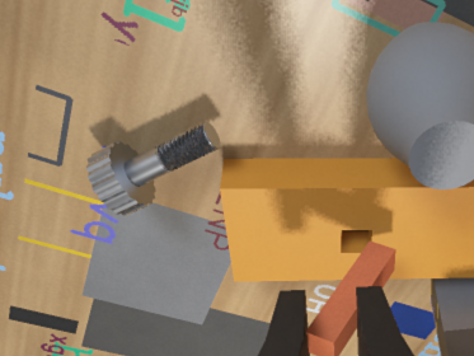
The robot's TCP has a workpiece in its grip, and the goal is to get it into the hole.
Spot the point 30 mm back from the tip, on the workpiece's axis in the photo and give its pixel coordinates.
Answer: (336, 323)
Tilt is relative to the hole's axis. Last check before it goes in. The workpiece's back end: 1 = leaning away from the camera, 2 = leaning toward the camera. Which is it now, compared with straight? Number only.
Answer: 2
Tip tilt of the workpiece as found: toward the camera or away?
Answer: As found, the tip is tilted 4° away from the camera.
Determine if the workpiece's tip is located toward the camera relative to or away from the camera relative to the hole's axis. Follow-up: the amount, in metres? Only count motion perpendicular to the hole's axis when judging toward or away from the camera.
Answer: Toward, 0.0030 m
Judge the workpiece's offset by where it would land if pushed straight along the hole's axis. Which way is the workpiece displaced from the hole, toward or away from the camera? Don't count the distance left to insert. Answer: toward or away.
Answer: toward
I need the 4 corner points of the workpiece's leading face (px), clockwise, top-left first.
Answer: (369, 240), (395, 249), (394, 269), (369, 261)
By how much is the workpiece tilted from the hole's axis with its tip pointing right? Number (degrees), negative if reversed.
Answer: 29
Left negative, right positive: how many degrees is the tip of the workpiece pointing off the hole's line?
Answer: 29°
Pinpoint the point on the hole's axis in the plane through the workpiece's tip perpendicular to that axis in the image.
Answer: (358, 265)
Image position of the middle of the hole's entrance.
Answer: (356, 242)
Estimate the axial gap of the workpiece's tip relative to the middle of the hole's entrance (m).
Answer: 0.0104 m
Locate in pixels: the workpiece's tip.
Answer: (382, 255)
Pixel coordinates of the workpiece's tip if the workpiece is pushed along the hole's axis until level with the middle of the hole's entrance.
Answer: (379, 232)
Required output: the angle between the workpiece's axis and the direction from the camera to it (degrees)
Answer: 48°
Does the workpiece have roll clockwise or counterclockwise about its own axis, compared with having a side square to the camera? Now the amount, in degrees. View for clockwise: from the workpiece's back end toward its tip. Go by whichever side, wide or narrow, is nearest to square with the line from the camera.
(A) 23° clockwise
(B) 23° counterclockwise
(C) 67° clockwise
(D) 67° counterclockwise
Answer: B
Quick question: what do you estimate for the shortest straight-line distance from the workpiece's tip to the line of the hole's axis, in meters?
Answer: 0.0080 m
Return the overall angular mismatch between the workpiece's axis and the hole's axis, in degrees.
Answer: 30°
